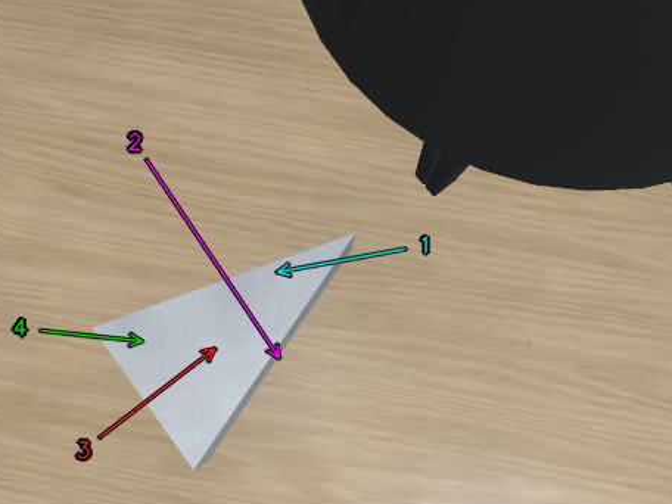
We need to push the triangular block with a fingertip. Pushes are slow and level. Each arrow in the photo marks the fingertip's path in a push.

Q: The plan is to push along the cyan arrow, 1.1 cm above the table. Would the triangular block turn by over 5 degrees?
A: Yes.

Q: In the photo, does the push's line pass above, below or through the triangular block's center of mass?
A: Above it

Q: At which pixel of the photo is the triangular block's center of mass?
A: (221, 343)

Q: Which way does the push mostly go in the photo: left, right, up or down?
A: left

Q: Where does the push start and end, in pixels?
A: From (405, 249) to (277, 272)
